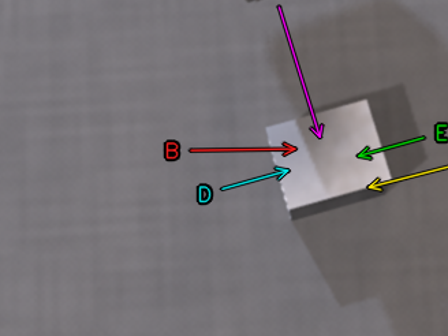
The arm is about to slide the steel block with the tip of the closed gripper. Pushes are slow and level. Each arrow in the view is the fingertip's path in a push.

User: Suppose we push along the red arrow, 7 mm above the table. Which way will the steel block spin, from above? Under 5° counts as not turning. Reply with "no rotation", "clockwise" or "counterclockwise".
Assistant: clockwise

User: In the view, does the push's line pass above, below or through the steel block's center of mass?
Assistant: Above it

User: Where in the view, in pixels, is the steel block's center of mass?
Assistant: (327, 162)

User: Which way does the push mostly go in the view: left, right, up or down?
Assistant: right

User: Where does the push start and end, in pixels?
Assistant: From (190, 150) to (294, 149)
